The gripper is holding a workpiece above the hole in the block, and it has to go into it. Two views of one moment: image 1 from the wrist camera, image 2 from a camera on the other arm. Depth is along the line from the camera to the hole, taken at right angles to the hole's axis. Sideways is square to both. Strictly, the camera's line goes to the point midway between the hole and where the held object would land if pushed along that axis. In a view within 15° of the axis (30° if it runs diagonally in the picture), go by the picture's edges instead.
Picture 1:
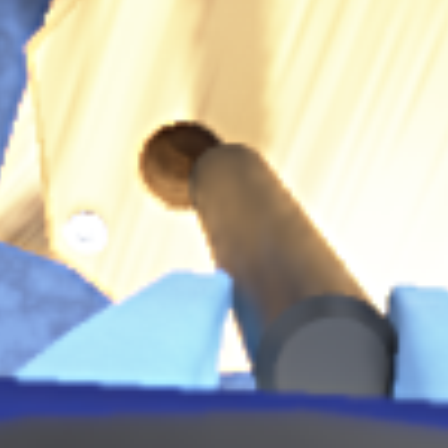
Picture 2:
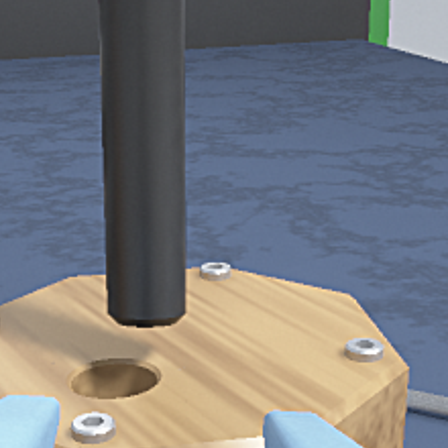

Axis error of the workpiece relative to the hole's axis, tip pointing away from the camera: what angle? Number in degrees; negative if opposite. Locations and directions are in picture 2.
-12
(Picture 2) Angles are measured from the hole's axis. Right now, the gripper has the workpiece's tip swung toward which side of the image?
Left
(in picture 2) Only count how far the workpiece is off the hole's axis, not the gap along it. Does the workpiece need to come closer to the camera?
Yes.
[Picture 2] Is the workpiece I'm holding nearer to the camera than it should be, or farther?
It's farther than it should be.
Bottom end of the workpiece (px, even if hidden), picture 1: (230, 183)
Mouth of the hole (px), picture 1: (183, 166)
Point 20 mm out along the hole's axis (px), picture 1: (166, 204)
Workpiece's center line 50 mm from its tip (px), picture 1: (273, 262)
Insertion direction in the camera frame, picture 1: [-0.04, -0.38, 0.93]
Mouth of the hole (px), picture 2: (113, 377)
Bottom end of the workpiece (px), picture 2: (147, 322)
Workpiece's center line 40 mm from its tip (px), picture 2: (142, 70)
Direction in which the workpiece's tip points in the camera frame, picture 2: [0.00, 0.96, 0.26]
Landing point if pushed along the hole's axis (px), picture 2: (149, 361)
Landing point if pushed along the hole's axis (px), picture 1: (234, 170)
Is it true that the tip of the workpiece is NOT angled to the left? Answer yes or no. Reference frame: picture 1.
no
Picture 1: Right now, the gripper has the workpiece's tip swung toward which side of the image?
Left
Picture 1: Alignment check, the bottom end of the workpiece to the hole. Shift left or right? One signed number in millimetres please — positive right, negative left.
-7.9
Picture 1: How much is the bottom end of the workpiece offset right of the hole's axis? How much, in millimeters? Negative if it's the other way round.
7.9
